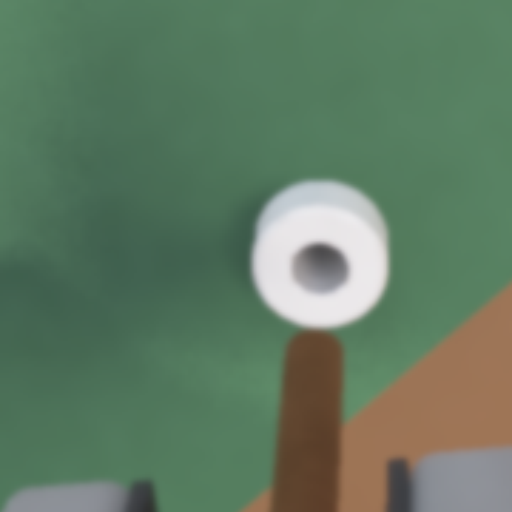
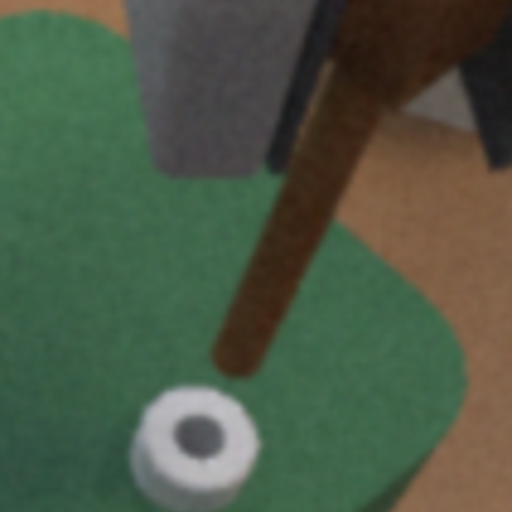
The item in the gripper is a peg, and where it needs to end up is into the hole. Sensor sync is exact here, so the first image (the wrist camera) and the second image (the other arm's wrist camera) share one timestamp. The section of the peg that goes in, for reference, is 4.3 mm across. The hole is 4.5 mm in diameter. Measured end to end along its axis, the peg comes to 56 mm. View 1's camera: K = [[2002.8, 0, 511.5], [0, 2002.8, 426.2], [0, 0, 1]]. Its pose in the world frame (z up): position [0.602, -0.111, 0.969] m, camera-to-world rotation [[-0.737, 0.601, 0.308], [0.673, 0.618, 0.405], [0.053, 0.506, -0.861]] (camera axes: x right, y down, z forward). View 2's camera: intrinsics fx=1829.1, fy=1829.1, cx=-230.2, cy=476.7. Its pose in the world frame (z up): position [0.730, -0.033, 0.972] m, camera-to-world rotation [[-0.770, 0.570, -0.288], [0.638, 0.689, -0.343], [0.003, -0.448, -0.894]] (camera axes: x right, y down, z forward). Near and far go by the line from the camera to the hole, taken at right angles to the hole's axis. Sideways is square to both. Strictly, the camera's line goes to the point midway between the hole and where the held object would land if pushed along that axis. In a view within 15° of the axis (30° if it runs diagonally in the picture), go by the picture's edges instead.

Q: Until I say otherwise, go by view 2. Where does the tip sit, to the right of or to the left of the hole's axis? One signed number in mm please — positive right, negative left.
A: 0.0
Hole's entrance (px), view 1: [319, 270]
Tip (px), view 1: [314, 353]
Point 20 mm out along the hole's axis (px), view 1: [311, 399]
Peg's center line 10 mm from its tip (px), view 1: [309, 424]
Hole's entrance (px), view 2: [199, 436]
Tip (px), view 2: [235, 359]
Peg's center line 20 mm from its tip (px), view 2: [300, 217]
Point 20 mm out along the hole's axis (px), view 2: [254, 316]
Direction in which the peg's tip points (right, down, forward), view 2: [0.00, 0.45, 0.89]
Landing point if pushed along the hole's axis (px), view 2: [200, 436]
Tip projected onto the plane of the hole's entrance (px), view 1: [320, 270]
